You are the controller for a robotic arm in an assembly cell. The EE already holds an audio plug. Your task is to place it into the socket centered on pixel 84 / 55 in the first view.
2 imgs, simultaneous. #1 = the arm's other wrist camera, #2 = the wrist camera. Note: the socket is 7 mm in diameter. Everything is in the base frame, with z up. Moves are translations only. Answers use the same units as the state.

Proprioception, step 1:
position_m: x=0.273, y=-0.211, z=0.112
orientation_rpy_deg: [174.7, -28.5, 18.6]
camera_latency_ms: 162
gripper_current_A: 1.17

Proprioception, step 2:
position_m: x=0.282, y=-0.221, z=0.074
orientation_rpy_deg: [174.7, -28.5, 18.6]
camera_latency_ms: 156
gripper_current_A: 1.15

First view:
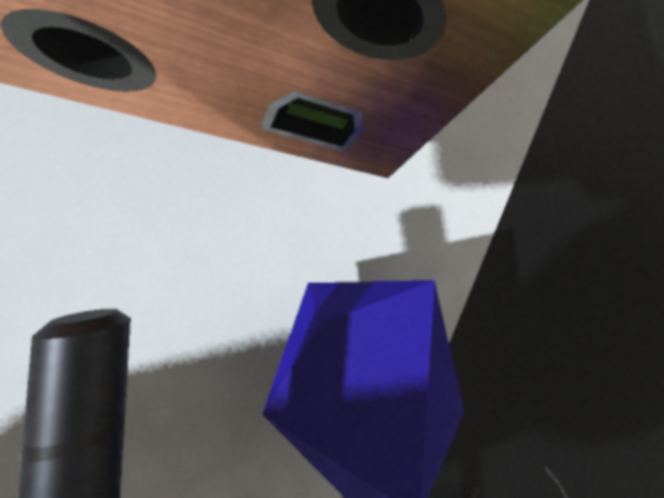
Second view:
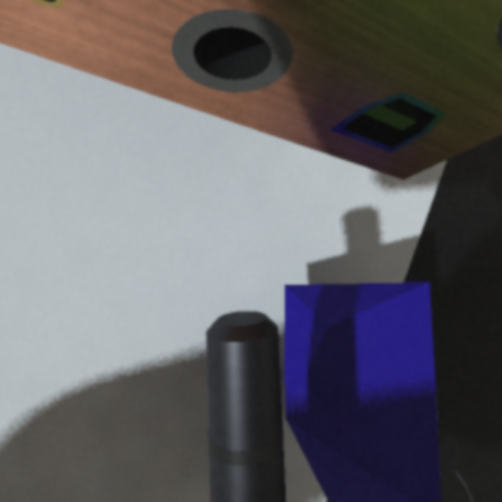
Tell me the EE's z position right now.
0.074
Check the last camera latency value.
156 ms
